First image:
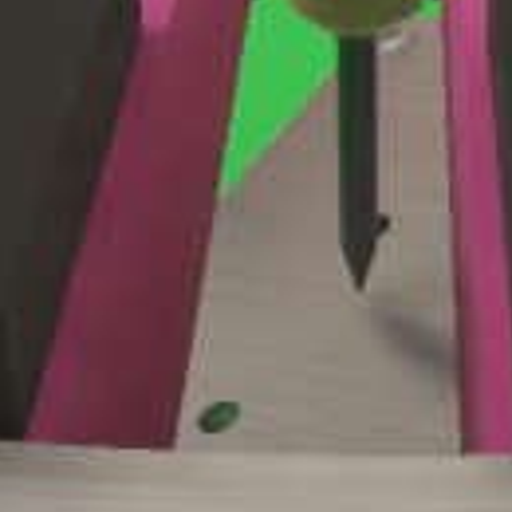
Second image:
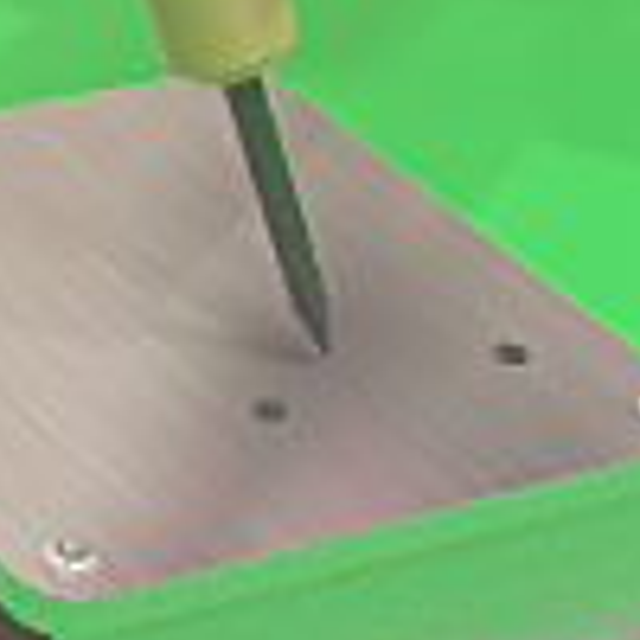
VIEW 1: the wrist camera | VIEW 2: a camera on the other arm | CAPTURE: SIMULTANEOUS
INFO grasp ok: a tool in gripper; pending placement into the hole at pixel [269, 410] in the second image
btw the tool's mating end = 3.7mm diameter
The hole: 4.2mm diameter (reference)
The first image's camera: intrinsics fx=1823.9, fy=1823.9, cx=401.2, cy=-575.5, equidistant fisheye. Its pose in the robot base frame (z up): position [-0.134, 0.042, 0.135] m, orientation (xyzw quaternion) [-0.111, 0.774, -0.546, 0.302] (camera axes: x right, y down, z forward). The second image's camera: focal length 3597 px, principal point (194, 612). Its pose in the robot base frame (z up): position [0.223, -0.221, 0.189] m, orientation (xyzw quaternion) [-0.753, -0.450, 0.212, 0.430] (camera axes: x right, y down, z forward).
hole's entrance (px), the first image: (371, 227)
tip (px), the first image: (359, 289)
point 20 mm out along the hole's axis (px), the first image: (297, 76)
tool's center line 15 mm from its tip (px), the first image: (357, 158)
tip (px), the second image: (326, 354)
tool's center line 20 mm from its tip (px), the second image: (267, 164)
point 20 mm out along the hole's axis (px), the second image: (286, 216)
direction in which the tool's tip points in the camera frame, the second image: [0.29, 0.84, 0.46]
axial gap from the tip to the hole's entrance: 1 mm
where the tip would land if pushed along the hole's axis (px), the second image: (325, 365)
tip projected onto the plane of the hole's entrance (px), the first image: (363, 298)
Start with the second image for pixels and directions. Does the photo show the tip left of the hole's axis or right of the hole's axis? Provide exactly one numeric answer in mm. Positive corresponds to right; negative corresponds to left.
5
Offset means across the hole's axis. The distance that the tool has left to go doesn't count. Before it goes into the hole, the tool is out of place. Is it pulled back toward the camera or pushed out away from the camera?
Pushed out
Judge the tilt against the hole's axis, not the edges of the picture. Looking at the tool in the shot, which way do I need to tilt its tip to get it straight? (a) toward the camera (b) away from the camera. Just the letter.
b
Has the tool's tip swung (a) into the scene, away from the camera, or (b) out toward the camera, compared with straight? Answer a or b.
b
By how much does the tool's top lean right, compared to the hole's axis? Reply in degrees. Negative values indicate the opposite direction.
-20.8
